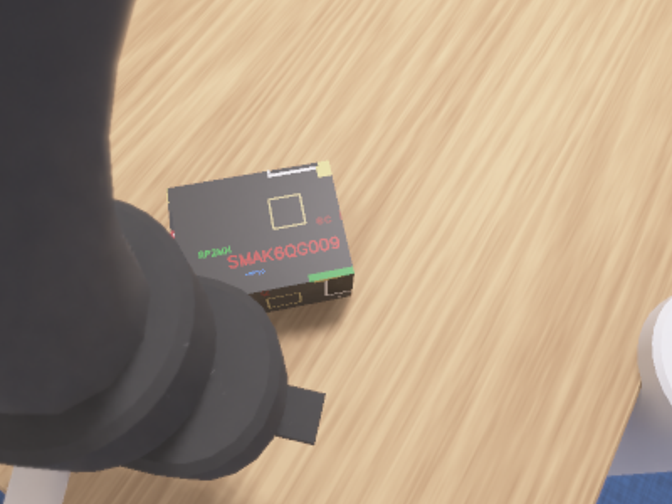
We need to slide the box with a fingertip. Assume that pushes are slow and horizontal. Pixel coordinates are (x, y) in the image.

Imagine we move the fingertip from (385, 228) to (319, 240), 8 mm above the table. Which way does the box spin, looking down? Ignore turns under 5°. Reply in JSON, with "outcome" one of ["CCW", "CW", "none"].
{"outcome": "none"}
